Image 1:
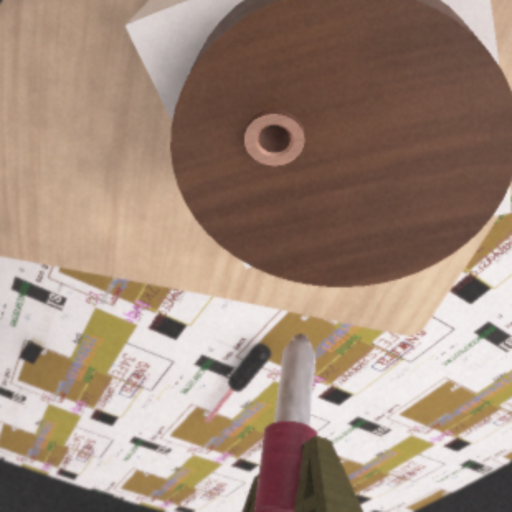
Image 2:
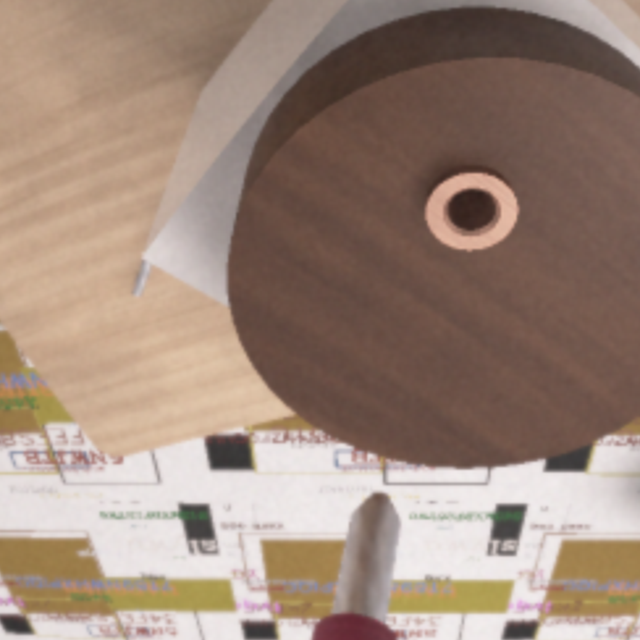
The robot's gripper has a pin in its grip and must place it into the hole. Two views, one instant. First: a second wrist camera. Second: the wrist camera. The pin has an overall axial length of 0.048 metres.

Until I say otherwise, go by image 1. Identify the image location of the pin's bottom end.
(300, 337)
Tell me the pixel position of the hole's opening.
(274, 140)
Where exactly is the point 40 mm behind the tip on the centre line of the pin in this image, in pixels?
(286, 483)
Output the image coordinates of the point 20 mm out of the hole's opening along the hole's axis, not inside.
(271, 175)
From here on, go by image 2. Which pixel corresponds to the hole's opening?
(472, 212)
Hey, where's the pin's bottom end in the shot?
(379, 498)
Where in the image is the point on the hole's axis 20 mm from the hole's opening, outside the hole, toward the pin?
(482, 270)
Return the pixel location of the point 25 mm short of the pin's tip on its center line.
(357, 623)
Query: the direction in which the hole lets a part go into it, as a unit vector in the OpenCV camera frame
[-0.01, -0.78, 0.63]
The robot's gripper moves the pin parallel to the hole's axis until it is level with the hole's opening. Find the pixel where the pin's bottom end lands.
(376, 301)
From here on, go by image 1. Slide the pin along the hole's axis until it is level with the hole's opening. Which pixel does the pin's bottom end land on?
(301, 213)
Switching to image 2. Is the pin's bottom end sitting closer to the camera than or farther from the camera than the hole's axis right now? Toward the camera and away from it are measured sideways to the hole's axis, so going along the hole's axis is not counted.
Farther
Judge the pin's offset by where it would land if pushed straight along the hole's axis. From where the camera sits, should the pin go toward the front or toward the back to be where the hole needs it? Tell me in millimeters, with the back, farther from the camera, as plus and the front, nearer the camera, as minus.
-20.3 mm
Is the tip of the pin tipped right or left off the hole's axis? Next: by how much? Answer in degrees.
Right, 8°
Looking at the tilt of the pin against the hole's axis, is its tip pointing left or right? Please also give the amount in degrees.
Right, 8°
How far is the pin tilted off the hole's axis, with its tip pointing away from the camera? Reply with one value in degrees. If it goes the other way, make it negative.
1
